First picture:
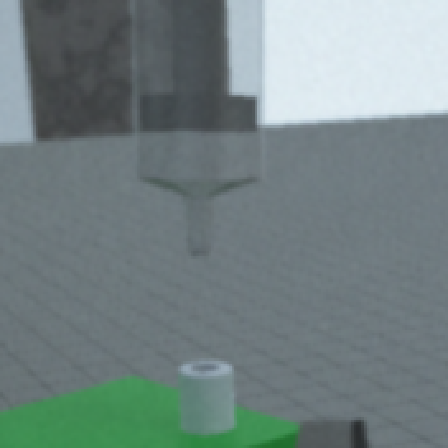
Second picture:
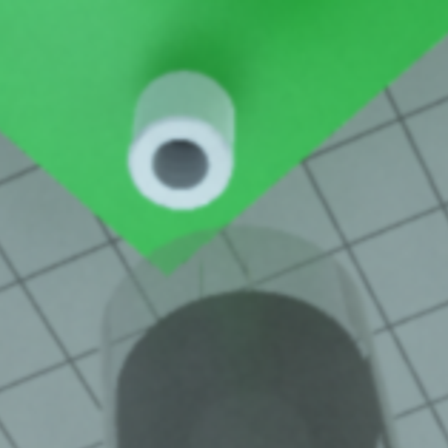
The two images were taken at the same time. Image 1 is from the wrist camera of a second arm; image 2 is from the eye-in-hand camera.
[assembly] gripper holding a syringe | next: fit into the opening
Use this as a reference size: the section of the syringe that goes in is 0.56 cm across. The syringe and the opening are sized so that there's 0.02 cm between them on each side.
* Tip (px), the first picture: [200, 253]
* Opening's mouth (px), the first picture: [204, 367]
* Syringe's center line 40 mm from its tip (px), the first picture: [198, 27]
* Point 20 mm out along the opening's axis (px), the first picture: [198, 262]
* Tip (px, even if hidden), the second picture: [223, 262]
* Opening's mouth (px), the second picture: [180, 164]
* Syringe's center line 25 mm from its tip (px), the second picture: [245, 417]
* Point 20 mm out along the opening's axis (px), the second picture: [170, 258]
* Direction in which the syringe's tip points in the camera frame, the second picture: [-0.12, -0.56, 0.82]
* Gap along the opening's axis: 21 mm
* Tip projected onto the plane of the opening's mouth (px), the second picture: [228, 164]
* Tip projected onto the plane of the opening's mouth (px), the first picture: [206, 360]
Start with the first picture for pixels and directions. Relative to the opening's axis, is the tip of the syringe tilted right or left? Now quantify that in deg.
Left, 3°
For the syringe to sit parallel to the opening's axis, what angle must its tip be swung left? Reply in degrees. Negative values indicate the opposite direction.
-3
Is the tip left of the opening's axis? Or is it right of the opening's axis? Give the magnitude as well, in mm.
0 mm
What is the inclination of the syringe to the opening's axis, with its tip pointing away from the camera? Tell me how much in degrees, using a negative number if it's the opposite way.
-5
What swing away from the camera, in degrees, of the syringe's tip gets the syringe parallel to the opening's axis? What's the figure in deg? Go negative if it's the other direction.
5
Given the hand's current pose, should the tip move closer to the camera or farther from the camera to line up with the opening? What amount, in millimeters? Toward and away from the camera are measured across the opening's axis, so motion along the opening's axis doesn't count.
Closer, 5 mm
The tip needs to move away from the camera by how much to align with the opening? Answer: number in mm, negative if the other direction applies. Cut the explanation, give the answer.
-5
